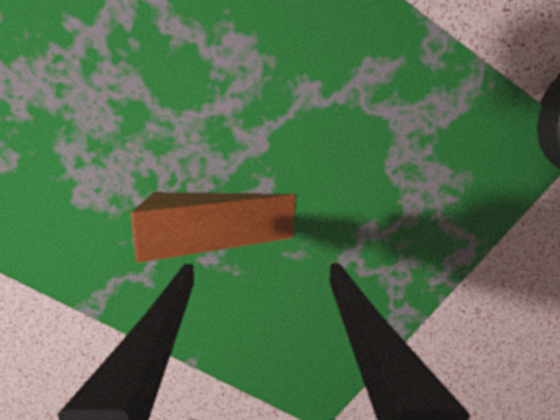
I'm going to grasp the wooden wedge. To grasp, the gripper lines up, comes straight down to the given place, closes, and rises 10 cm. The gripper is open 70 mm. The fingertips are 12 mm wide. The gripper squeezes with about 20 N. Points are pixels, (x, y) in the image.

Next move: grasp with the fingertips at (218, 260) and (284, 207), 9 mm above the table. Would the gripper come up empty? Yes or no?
Yes
